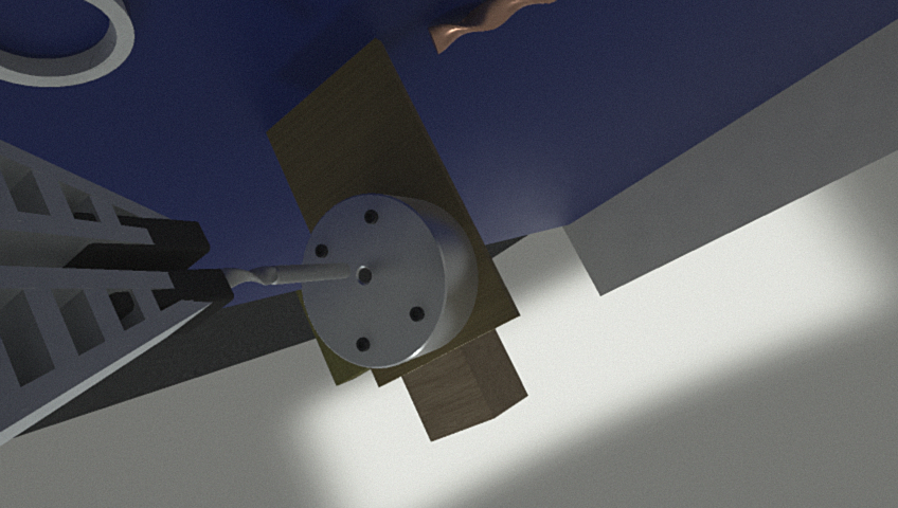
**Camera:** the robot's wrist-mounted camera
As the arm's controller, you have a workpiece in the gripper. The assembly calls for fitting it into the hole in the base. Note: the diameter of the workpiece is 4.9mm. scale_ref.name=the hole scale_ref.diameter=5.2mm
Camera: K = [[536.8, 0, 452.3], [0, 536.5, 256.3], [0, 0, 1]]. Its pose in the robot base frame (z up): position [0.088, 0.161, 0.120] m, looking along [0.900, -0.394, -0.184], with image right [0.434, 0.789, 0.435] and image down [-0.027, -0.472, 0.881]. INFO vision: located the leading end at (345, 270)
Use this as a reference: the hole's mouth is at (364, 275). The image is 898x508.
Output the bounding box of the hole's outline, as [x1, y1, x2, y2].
[357, 267, 370, 283]

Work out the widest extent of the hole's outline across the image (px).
16

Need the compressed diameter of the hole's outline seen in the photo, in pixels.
13

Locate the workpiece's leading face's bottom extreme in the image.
(345, 276)

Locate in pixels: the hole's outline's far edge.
(357, 276)

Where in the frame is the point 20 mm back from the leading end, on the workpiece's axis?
(304, 273)

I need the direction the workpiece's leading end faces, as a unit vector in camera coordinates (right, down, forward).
[0.38, -0.01, 0.92]

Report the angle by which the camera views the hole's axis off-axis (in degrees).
35

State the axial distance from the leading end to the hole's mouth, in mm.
7

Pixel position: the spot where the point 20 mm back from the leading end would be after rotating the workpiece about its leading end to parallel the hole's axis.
(301, 273)

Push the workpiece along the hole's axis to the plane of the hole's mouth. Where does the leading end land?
(359, 269)

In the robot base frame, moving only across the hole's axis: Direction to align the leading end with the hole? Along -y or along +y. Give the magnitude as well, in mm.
1 mm +y

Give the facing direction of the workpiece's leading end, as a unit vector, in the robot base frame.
[1.00, -0.05, -0.02]

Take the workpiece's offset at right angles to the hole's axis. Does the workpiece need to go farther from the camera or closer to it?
Closer to the camera, by 2 mm.

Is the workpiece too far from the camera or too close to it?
Too far from the camera, by 2 mm.

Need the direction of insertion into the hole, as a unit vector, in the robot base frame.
[1.00, 0.00, 0.00]

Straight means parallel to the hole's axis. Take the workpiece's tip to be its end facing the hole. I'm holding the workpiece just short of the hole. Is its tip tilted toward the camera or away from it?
Away from the camera.

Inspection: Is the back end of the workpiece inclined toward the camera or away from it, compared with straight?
The back end is inclined 3° toward the camera.
